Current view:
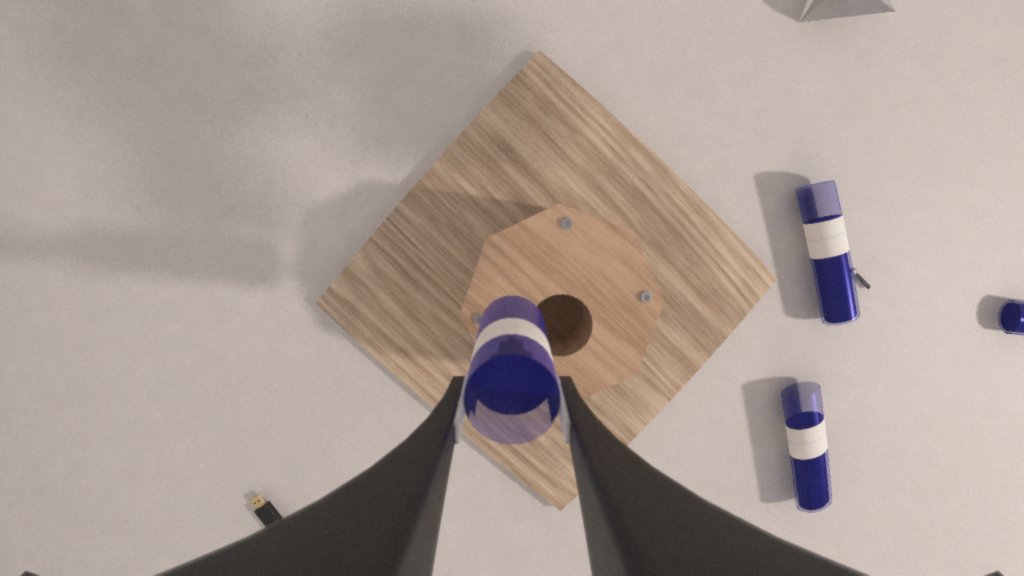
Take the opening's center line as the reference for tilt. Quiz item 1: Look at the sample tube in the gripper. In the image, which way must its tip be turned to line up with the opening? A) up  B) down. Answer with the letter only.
B
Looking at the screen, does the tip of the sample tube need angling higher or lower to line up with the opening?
Lower
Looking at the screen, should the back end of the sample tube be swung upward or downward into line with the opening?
upward
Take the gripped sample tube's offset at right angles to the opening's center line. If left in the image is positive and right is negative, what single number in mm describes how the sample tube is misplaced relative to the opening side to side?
+20 mm
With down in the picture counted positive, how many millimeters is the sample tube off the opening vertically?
-4 mm
